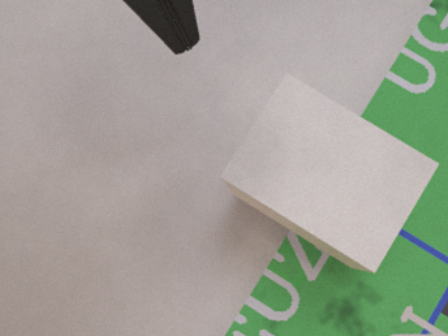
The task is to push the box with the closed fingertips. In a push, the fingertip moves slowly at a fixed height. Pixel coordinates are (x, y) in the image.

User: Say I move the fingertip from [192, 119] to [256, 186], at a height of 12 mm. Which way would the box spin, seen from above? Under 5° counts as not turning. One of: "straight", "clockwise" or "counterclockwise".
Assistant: counterclockwise
